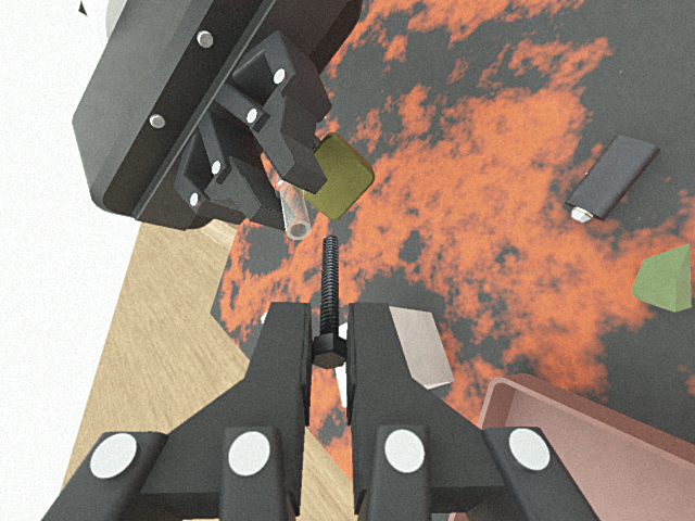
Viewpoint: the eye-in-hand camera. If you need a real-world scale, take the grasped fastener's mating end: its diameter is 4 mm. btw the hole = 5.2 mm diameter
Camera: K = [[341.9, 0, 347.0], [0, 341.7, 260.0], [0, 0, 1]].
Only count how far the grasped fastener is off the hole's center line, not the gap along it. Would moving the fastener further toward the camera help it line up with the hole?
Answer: No

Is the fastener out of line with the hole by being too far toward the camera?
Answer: Yes

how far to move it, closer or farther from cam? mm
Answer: farther, 9.8 mm

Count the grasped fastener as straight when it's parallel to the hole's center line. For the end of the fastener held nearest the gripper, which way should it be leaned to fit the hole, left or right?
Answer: right

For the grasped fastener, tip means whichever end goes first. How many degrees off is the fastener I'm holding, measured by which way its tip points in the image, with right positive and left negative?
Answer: 11°

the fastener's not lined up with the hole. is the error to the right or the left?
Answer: to the right

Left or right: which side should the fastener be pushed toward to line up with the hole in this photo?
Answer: left
